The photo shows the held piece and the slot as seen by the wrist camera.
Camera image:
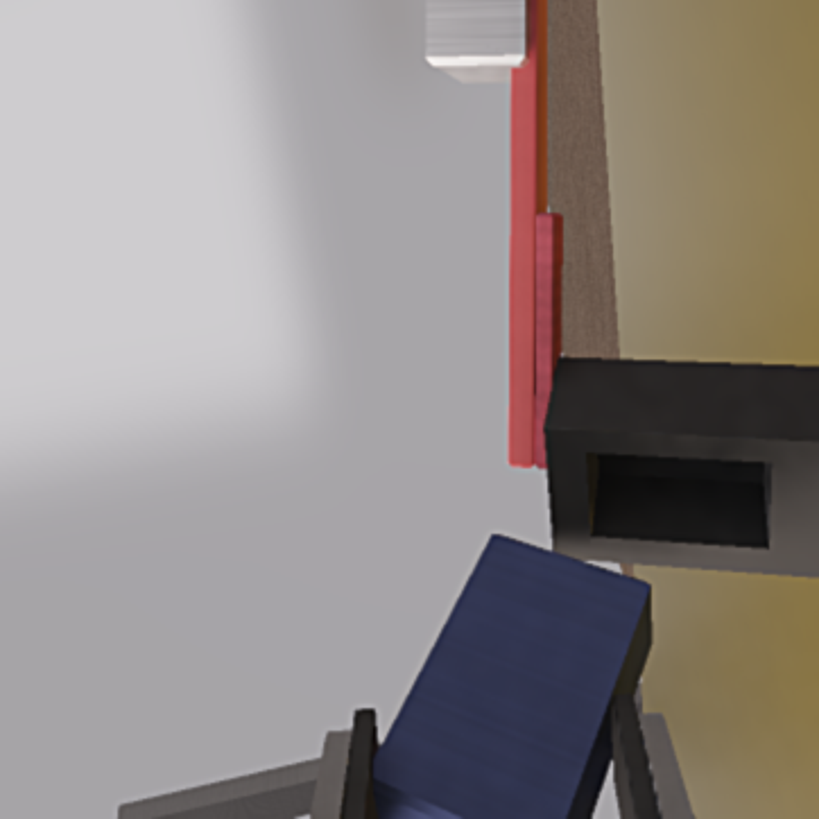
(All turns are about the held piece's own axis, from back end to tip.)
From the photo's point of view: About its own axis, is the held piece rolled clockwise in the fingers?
no

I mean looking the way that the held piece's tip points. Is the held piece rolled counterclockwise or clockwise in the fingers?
counterclockwise

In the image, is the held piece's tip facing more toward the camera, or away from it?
away
